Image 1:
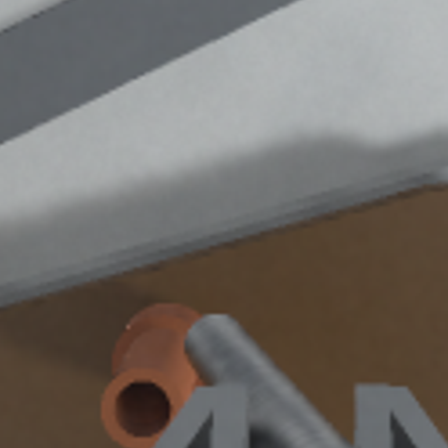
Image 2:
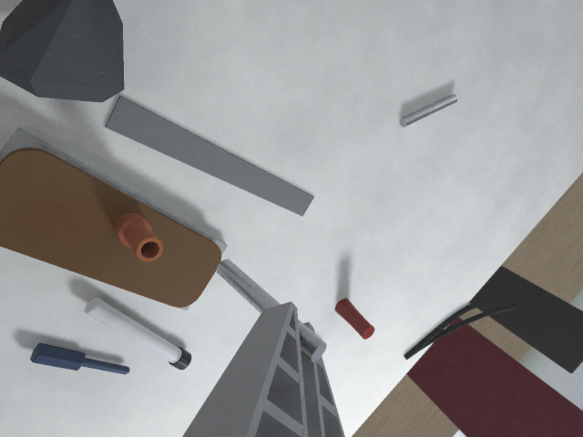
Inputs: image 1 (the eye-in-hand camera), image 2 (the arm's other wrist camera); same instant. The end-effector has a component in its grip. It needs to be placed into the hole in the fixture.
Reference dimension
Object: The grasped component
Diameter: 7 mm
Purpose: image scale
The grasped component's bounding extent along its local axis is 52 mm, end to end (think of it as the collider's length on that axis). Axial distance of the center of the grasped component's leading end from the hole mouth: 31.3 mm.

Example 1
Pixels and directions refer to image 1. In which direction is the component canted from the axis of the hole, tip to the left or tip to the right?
Left
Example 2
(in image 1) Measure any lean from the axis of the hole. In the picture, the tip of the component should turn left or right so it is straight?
right
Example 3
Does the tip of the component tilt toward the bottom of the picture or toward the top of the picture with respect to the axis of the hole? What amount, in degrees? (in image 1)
0°
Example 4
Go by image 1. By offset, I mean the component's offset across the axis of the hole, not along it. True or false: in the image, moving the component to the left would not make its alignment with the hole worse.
True
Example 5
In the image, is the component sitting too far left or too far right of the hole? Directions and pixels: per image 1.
Right
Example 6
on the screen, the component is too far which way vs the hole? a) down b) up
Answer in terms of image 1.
b
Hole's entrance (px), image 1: (142, 409)
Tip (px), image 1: (215, 345)
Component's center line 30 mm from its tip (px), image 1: (275, 420)
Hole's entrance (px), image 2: (150, 249)
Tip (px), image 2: (224, 266)
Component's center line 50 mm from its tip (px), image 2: (314, 348)
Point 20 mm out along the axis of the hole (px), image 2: (164, 267)
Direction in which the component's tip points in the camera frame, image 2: [-0.68, -0.43, 0.59]
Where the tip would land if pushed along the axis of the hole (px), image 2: (193, 241)
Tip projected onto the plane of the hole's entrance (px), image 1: (231, 291)
